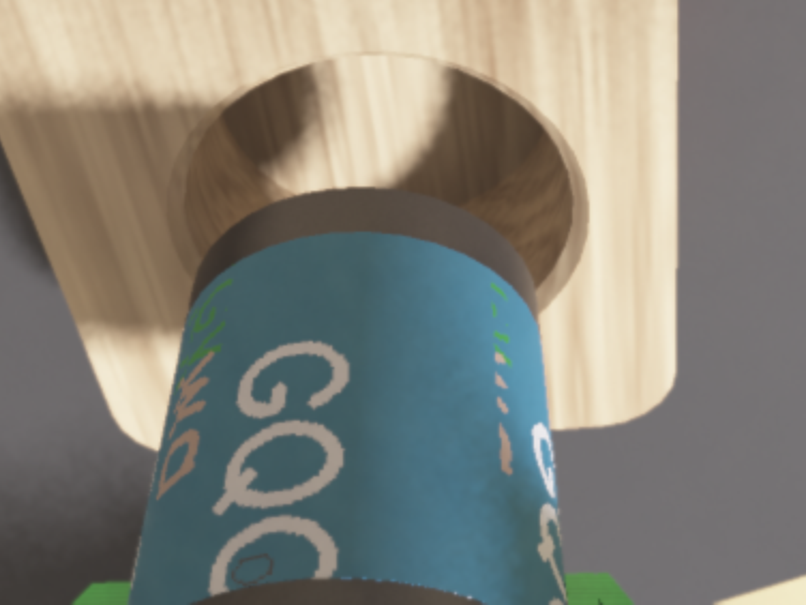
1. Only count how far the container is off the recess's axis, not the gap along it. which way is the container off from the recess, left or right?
left

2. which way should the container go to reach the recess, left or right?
right

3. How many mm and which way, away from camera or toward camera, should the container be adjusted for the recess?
2.1 mm toward the camera.

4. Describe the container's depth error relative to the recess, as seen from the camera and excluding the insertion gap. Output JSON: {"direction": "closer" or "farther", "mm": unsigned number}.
{"direction": "farther", "mm": 2.1}

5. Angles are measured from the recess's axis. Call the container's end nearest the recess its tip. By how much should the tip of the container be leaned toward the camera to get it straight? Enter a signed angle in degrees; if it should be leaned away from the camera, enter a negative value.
-2.0°

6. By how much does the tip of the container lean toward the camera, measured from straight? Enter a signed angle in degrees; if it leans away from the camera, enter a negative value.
2.0°
